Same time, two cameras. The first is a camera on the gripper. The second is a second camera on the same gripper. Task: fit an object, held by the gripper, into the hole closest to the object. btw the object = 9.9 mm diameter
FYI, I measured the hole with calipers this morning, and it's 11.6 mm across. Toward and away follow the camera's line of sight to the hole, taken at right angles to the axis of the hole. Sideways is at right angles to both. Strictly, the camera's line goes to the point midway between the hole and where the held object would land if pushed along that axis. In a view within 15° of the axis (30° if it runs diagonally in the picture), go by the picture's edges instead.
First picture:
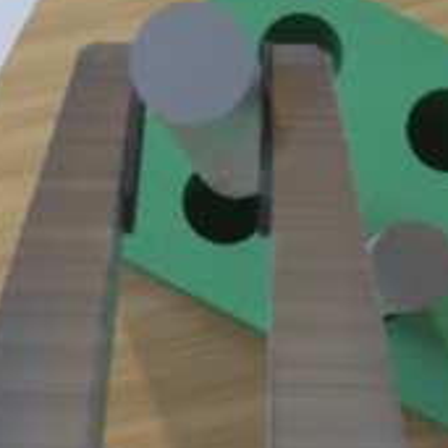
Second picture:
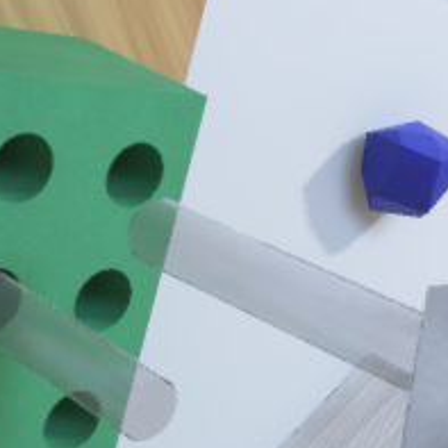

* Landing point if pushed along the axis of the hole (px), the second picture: [39, 164]
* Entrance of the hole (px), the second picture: [21, 168]
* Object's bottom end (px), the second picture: [153, 229]
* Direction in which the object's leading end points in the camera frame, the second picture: [-0.72, -0.29, 0.63]

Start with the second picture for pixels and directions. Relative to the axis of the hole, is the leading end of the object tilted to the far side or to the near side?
Far side

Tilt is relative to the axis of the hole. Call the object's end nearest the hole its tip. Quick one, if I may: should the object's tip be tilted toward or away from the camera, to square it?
Toward
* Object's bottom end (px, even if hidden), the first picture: [237, 156]
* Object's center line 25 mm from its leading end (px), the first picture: [226, 132]

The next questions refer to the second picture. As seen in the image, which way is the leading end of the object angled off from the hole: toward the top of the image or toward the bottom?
bottom
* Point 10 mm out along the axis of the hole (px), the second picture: [59, 189]
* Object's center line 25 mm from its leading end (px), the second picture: [262, 280]
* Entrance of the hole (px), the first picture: [225, 201]

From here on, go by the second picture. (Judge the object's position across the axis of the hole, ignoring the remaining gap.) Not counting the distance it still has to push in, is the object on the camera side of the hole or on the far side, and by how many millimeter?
On the far side, 2.6 mm.

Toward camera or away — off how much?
2.6 mm away from the camera.
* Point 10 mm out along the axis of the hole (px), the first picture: [227, 195]
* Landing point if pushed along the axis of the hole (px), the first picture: [230, 178]

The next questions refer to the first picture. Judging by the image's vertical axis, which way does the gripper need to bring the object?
Down
